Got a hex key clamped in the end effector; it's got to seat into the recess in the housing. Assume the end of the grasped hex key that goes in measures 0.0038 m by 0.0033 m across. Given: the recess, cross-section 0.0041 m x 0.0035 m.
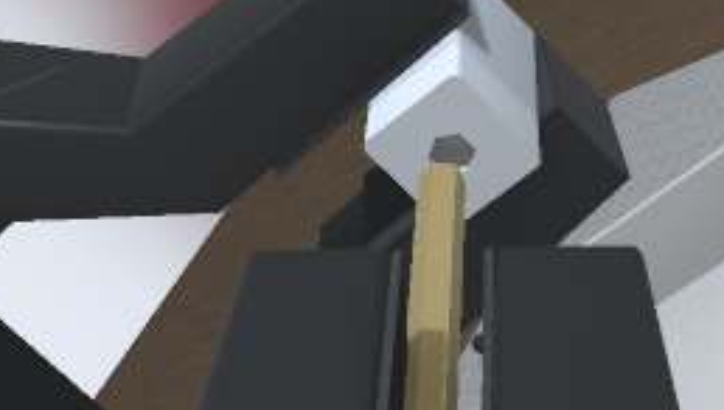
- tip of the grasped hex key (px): [442, 179]
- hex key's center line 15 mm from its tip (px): [435, 293]
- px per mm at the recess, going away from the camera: 10.5
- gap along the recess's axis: 6 mm
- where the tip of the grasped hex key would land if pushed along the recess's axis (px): [444, 139]

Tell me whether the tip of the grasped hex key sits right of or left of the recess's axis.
left

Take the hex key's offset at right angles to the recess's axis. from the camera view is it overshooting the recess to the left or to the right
to the left

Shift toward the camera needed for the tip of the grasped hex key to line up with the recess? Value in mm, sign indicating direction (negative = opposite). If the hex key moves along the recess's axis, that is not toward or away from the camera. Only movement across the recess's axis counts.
-1

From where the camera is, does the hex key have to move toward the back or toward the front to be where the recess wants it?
back

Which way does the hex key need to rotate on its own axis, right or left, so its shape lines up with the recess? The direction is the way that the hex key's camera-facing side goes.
left

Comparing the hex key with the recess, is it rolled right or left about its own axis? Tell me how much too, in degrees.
right, 18 degrees

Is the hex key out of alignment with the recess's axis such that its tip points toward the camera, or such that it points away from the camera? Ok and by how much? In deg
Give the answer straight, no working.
toward, 1 degree

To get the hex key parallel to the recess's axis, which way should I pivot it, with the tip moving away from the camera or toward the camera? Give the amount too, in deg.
away, 1 degree
